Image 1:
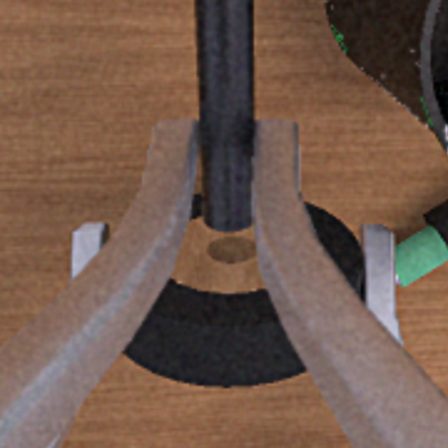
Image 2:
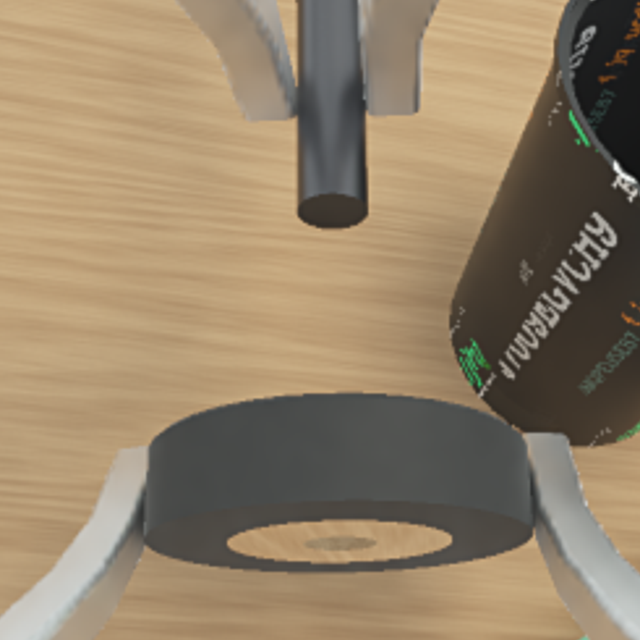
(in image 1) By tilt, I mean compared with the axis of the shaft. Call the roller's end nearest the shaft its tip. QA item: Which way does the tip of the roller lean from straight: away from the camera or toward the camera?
The tip leans 2° away from the camera.

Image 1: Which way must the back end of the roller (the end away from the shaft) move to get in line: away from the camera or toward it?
Away from the camera

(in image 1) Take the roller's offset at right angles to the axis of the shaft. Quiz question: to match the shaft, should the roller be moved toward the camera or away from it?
Toward it

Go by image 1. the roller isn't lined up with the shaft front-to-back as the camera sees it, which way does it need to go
forward, toward the camera
